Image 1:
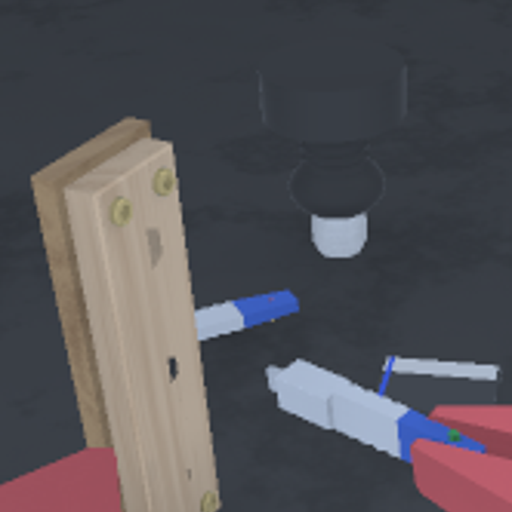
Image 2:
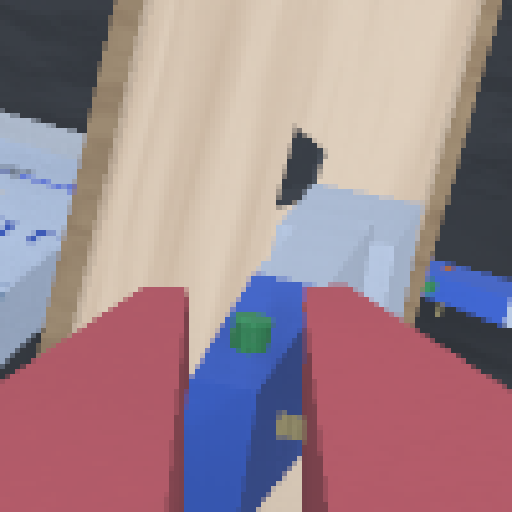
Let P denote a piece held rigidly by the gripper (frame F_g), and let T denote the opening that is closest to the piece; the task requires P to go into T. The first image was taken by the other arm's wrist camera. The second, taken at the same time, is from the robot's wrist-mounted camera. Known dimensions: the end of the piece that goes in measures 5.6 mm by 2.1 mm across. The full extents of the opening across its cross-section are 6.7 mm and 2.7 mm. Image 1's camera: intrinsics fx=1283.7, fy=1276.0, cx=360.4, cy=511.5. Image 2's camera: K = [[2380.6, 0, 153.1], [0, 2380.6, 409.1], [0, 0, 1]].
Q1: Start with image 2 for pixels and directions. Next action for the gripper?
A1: Tilt the piece's back end 11.2° right and 3.0° down in the image, pivoting on its tip. Roll it 5.0° clockwise, as seen from its back end. Shift the piece 4 mm left and 1 mm down in the image. Then push it straight in.
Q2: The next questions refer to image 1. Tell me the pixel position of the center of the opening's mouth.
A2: (173, 367)
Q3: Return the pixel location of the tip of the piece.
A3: (271, 375)
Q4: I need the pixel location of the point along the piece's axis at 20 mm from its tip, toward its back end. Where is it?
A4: (347, 408)
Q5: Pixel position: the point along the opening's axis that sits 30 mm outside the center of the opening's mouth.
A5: (298, 402)
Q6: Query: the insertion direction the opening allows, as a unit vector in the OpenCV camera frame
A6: [-0.88, -0.27, 0.38]
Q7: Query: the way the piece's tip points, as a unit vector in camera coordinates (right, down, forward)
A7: [-0.77, -0.38, 0.51]
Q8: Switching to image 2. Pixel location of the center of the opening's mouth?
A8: (302, 171)
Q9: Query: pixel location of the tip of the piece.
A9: (369, 234)
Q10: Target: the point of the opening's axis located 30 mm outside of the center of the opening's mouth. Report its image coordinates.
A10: (313, 281)
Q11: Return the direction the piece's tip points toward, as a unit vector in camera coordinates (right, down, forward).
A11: [0.23, -0.27, 0.93]
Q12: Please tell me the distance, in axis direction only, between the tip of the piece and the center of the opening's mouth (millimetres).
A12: 22
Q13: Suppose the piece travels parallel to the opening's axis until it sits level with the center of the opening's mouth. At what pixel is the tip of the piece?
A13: (355, 160)
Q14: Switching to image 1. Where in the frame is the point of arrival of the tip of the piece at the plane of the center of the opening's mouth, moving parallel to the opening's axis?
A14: (182, 351)
